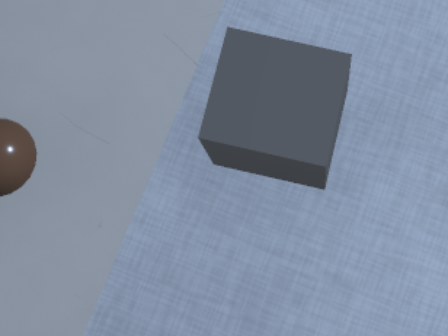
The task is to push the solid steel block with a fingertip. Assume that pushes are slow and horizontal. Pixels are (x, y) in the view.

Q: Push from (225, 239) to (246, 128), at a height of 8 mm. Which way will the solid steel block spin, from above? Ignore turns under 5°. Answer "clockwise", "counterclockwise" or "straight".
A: clockwise
